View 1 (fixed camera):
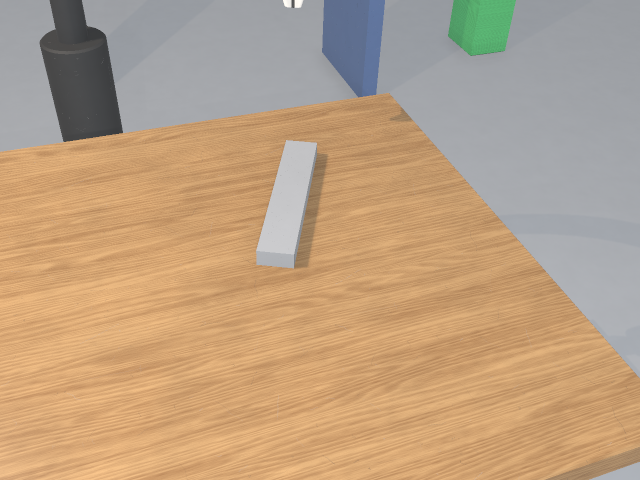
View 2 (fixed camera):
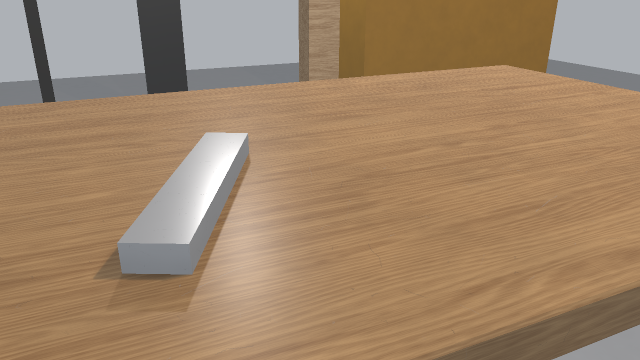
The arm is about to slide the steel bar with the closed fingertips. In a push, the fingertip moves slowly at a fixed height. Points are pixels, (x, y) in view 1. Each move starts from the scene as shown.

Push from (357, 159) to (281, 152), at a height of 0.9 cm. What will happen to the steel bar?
It slides, and turns counterclockwise by about 25° (seen from above).

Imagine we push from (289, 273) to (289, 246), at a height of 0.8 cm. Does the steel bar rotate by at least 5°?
No

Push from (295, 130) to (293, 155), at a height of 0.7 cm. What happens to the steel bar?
It slides along with almost no turn.

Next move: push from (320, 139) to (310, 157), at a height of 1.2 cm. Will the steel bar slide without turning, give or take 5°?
Yes.

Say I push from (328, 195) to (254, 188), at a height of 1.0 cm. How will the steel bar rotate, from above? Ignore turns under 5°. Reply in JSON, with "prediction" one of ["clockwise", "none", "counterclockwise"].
{"prediction": "counterclockwise"}

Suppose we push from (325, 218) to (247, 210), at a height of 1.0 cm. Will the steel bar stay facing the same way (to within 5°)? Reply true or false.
false

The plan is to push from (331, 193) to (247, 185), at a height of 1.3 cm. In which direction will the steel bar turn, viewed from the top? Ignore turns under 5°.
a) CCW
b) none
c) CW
a

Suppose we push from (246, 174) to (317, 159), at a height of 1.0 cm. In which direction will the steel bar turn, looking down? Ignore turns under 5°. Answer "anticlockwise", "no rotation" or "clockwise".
clockwise

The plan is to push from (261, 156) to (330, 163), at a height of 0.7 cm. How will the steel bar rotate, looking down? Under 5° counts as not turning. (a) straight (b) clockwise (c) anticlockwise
b

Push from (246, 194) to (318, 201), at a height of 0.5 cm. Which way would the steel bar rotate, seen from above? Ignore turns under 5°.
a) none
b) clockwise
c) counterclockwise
b

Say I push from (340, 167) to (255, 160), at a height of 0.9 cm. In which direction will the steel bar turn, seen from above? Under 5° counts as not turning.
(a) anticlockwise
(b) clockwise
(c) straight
a

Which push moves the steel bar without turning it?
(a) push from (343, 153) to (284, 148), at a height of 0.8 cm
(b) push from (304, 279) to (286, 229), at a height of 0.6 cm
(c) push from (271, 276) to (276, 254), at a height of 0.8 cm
(c)

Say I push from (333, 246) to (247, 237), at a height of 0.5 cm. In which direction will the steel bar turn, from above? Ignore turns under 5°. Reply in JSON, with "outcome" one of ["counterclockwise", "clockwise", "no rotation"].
{"outcome": "clockwise"}
